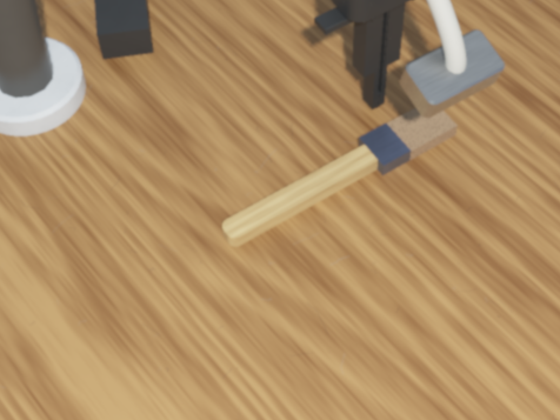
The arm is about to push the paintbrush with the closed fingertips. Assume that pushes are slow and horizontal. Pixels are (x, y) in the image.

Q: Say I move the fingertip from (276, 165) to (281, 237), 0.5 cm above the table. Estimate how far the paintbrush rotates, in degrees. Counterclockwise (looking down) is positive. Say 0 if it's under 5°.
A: 18

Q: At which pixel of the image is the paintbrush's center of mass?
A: (355, 165)
